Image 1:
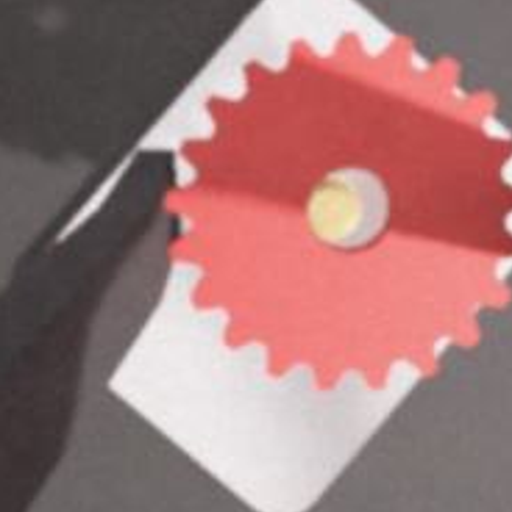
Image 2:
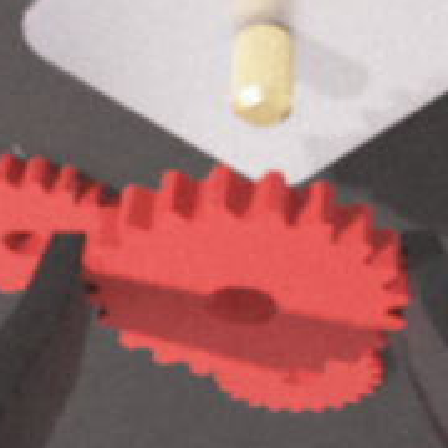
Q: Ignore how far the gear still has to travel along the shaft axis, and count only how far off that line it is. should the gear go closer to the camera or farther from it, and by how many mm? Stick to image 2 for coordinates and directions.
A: closer to the camera, 3.1 mm
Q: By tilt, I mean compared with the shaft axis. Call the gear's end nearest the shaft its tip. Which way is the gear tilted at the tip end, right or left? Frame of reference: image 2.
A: Right
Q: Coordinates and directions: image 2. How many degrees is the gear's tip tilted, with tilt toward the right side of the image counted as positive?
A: 2.7°
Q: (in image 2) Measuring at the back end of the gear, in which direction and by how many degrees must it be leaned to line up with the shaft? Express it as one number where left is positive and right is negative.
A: -2.7°
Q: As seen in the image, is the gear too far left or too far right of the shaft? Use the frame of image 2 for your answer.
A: Too far left
